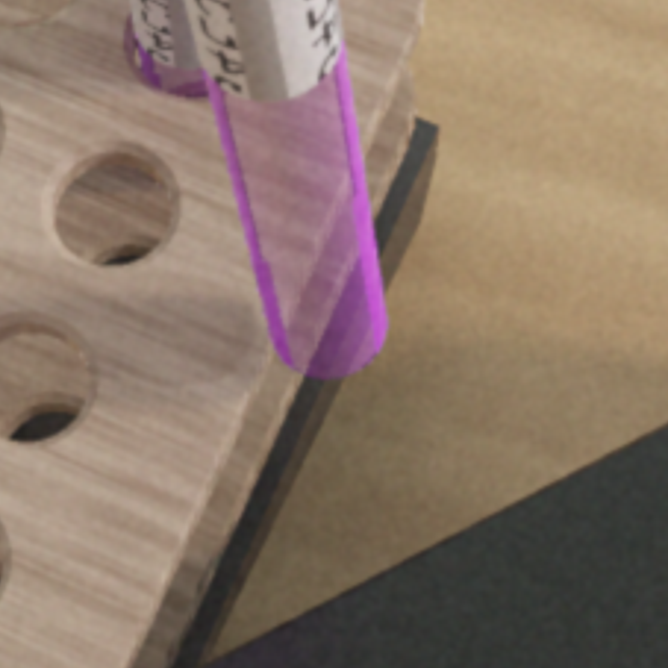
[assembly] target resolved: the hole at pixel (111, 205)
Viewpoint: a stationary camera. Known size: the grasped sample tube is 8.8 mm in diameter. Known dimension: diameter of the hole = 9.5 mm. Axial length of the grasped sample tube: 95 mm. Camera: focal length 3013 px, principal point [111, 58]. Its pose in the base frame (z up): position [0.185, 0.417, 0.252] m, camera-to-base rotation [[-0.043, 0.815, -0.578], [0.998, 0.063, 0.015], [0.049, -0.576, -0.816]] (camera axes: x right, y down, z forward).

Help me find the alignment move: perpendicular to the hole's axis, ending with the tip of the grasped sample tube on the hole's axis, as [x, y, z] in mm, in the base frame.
[-10.8, -17.1, 0.9]

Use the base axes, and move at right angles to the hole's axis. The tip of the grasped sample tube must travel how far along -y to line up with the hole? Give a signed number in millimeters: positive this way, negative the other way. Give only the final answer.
17.1

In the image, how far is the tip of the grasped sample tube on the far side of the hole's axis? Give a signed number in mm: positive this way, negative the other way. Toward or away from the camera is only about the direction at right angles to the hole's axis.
-13.0

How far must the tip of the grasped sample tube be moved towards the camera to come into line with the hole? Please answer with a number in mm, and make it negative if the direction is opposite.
-13.0

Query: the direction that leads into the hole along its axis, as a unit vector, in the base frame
[-0.24, 0.10, -0.97]

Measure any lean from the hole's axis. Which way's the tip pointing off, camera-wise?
Toward the camera.

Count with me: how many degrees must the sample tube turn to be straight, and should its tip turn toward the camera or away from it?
6 degrees, away from the camera.

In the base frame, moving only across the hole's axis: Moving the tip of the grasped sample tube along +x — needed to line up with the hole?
No

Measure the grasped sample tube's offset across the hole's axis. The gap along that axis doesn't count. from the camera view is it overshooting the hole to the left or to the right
to the right

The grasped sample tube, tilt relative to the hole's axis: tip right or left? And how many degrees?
Right, 4°

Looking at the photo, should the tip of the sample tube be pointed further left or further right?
It should be pointed further left.
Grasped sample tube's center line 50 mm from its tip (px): [265, 18]
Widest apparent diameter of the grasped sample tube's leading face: 106 px
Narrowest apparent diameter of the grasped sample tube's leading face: 98 px
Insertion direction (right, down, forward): [0.06, 0.37, 0.93]
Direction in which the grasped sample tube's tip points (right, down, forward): [0.14, 0.45, 0.88]
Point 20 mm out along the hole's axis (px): [93, 116]

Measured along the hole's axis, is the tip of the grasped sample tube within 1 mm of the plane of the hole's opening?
No
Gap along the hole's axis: 4.8 mm
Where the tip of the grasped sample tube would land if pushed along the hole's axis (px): [328, 346]
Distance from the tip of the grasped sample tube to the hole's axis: 20.2 mm
